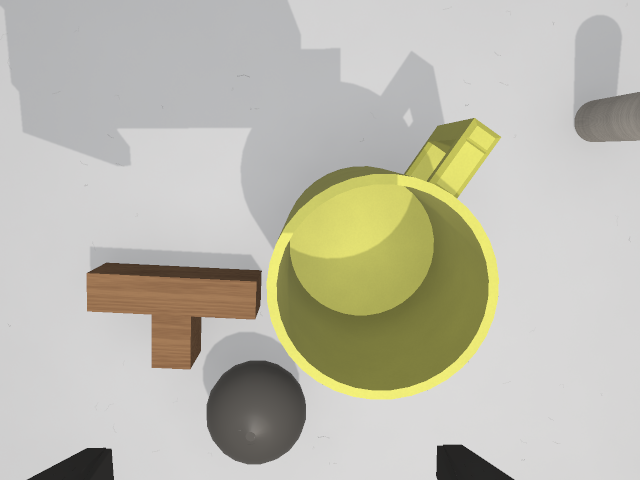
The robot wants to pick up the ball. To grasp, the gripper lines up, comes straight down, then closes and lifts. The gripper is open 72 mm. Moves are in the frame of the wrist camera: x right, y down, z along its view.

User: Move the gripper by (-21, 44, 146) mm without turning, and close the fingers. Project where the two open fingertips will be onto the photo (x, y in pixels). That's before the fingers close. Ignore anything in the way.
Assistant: (183, 431) and (329, 430)

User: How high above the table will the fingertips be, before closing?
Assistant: 29 mm

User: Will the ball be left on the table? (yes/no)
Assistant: no

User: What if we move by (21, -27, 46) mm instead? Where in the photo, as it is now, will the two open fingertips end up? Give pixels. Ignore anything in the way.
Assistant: (238, 312) and (471, 310)

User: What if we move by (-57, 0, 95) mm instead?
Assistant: (59, 365) and (240, 363)
